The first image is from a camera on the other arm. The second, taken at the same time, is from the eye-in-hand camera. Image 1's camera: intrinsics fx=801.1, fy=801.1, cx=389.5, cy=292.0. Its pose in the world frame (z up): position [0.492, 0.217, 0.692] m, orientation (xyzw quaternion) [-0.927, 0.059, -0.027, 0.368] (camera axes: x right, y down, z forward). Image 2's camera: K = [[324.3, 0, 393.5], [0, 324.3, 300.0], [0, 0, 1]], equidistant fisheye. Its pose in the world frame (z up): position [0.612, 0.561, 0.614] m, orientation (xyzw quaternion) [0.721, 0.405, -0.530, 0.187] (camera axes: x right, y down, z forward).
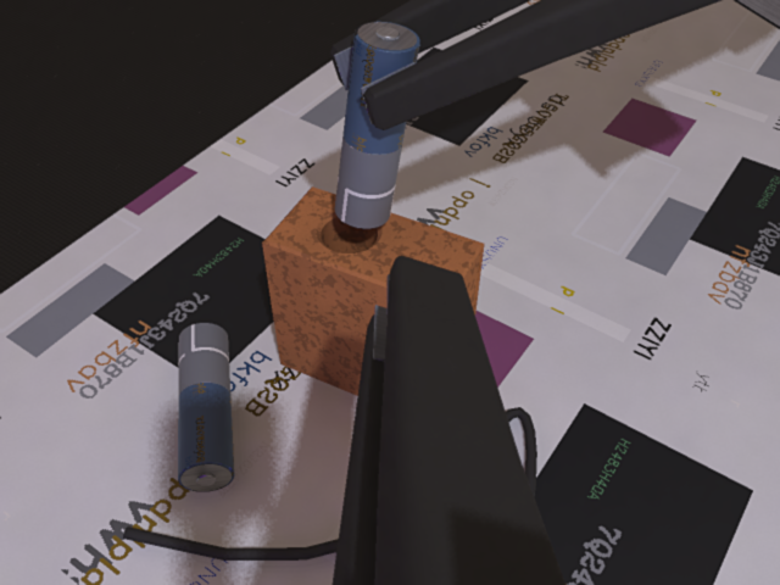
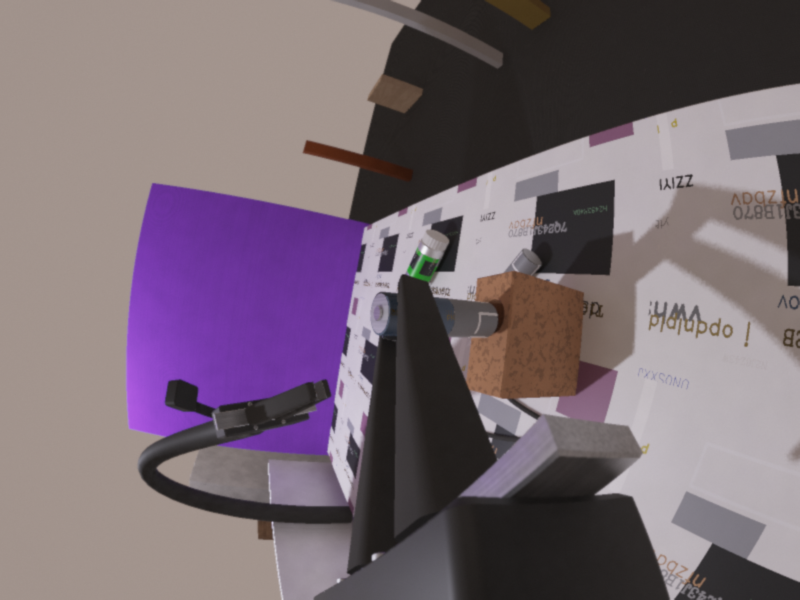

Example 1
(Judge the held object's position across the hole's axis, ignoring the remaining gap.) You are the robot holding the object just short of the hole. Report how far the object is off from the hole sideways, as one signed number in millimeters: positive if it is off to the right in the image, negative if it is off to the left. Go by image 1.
+5 mm
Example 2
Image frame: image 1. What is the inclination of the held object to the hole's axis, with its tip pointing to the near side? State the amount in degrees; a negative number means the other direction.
3
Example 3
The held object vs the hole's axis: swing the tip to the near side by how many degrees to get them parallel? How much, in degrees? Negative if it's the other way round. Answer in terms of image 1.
-3
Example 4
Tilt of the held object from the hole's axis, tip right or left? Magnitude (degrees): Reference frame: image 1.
Left, 8°
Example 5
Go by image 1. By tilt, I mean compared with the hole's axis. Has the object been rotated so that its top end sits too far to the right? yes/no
yes
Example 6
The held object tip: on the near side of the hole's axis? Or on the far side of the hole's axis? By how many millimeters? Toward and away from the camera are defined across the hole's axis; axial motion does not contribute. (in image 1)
Far side, 2 mm
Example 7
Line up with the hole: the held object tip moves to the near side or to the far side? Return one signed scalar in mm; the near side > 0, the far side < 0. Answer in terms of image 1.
2
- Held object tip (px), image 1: [362, 211]
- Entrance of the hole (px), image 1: [349, 230]
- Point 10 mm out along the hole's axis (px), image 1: [348, 210]
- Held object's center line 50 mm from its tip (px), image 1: [379, 92]
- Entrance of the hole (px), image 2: [490, 316]
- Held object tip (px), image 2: [485, 320]
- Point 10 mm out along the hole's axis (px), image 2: [478, 313]
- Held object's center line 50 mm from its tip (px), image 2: [414, 315]
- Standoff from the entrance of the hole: 8 mm
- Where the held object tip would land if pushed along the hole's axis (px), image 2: [494, 321]
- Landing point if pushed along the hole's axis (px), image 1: [362, 226]
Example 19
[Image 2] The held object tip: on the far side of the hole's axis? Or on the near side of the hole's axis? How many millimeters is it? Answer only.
Near side, 5 mm
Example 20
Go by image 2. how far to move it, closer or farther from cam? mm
farther, 5 mm
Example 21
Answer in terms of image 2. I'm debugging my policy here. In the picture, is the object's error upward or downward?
Downward
